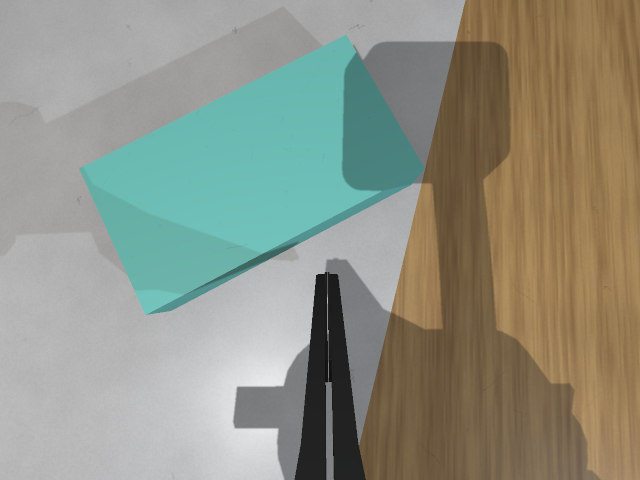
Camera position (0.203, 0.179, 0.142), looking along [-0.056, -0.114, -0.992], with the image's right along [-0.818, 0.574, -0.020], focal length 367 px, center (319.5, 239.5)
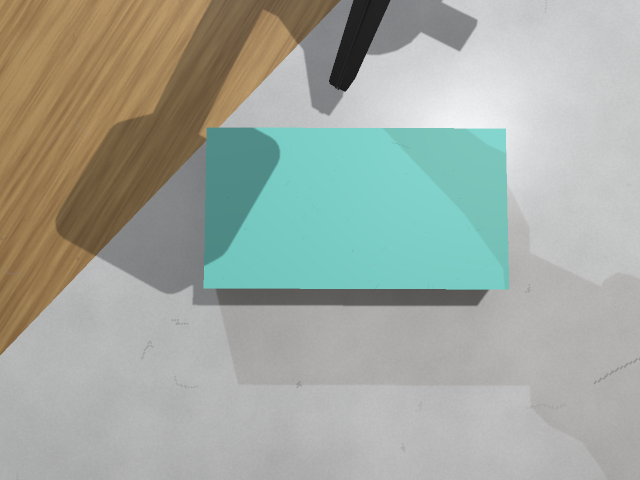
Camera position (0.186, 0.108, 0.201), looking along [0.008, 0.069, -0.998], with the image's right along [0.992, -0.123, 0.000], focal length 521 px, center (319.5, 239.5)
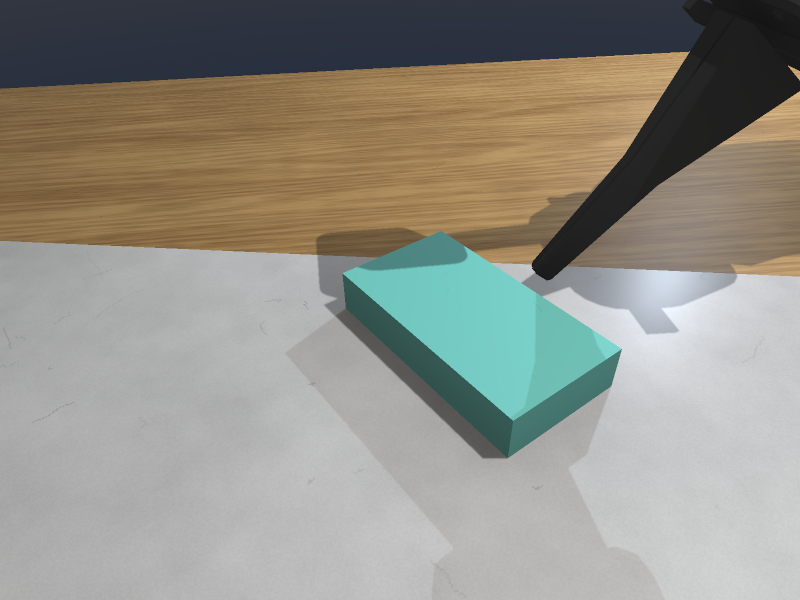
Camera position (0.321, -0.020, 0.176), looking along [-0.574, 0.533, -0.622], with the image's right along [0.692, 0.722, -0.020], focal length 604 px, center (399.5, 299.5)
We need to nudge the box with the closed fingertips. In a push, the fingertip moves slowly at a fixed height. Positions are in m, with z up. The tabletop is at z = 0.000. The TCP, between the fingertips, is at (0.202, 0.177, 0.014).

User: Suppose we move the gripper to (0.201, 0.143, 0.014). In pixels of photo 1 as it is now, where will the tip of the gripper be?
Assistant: (273, 200)

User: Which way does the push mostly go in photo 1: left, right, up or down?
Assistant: up

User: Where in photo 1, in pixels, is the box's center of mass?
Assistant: (255, 177)

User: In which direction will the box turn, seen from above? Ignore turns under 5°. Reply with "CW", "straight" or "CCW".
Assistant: straight
